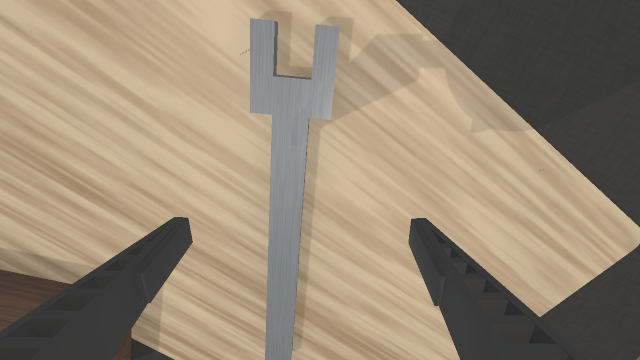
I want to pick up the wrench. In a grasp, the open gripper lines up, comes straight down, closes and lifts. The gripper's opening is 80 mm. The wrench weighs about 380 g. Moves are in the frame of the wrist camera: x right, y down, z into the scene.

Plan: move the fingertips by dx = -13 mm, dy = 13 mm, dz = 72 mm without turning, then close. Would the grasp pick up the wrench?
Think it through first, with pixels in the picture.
Open fingertips: (218, 233) and (353, 233)
Their height above the table: 6 mm
Way in: clear.
The fingers overlap it by 4 mm from their tips.
Width at the pads: 18 mm
Once gripped, the pads press on it about 5° from head-on.
Weight: about 380 g
Center of mass: (286, 213), 13 mm horizontally from the middle of where it's gripped
The pads can hold that.
Answer: Yes.
